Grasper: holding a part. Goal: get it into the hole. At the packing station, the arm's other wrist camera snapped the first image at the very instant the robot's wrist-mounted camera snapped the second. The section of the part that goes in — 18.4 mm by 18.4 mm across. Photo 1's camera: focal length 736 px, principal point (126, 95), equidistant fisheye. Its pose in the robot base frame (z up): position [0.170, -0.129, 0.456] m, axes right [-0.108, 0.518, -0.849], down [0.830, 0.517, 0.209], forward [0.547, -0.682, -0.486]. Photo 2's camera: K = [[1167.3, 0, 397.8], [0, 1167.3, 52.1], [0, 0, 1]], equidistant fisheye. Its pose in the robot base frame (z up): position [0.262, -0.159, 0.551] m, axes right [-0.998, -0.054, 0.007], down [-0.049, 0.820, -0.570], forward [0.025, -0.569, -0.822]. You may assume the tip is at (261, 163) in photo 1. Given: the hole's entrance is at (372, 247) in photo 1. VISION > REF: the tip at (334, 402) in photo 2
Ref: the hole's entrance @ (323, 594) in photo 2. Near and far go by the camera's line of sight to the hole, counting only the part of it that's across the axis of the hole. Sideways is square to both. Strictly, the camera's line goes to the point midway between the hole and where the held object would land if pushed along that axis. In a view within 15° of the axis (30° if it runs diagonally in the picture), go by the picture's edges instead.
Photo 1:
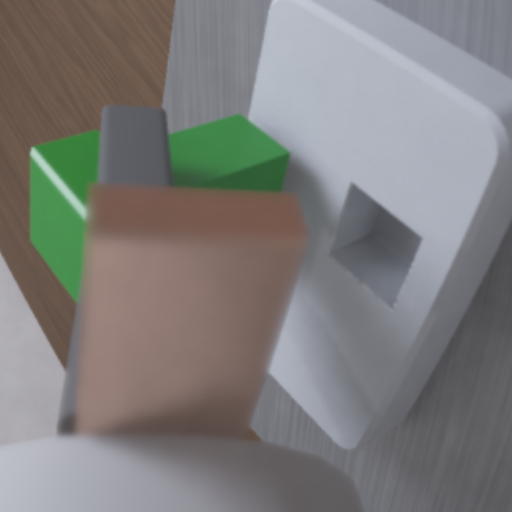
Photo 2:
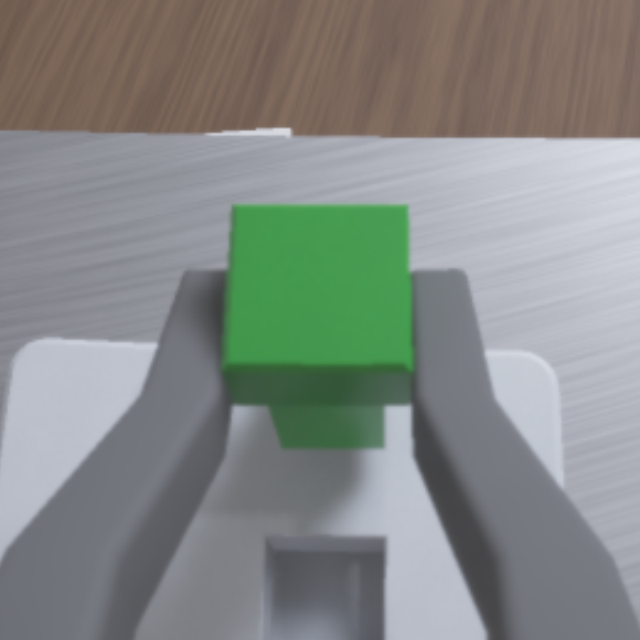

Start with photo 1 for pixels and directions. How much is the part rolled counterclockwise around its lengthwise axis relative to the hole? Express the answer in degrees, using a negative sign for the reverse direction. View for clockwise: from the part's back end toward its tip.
1.1
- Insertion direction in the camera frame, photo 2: [-0.01, 0.57, 0.82]
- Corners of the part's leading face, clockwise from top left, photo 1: (245, 118), (290, 152), (276, 208), (235, 172)
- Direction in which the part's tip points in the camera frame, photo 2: [-0.01, 0.57, 0.82]
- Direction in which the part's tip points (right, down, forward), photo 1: [0.85, -0.21, 0.49]
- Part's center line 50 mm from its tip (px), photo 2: (319, 297)
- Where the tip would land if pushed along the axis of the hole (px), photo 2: (335, 408)
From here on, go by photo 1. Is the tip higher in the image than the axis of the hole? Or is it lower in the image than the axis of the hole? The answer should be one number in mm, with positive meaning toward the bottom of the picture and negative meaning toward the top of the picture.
-27.9
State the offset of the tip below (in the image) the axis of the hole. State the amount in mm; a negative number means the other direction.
-27.9
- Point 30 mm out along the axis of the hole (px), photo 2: (313, 566)
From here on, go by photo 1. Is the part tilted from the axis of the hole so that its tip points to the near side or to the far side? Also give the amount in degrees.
0.0 degrees
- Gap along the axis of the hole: 3.5 mm
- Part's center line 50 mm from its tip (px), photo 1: (77, 225)
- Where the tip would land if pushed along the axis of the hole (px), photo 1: (271, 159)
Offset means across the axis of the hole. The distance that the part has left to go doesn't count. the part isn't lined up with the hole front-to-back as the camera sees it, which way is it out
back, away from the camera
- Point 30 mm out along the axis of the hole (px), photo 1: (270, 298)
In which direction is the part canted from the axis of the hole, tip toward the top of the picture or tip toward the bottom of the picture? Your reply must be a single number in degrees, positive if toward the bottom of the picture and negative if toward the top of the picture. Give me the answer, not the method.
0.0
